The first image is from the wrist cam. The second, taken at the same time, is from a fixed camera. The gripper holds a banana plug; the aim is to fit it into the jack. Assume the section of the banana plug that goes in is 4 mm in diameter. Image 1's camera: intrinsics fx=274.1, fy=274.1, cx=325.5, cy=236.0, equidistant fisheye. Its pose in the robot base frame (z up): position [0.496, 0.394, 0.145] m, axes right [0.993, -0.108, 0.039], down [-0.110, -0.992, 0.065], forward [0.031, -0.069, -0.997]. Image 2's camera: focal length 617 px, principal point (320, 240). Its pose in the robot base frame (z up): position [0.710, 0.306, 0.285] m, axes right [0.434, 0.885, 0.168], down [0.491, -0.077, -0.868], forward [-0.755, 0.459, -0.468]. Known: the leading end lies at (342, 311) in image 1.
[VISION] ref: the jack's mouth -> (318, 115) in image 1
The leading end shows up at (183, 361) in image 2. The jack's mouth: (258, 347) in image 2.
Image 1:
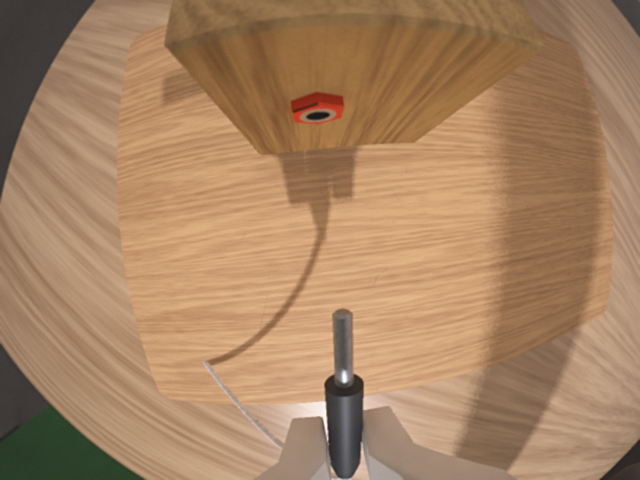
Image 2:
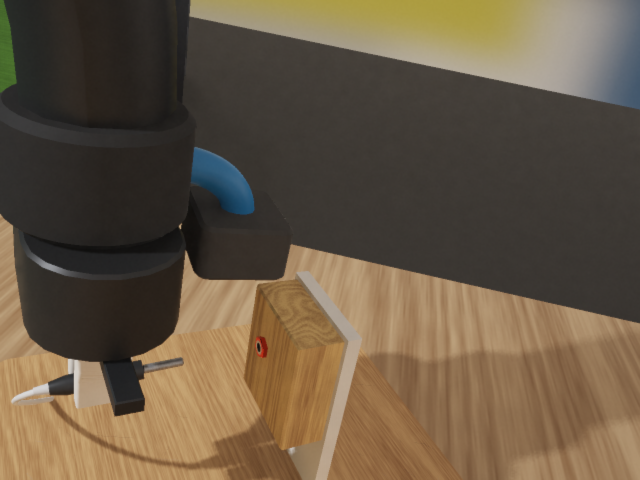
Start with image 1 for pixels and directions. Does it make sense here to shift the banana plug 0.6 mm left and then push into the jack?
Not yet. Swing the banana plug's rear end 4° right and 6° toward the camera, pivoting on its leading end. Then make that move, and slide it straight in.
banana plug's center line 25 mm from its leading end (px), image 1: (344, 405)
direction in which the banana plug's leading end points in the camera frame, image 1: [-0.05, -0.98, -0.17]
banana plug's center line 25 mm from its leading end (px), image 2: (126, 372)
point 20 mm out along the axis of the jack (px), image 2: (219, 354)
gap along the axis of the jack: 37.1 mm
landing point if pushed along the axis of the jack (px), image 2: (259, 348)
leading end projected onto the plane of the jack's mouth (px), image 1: (321, 115)
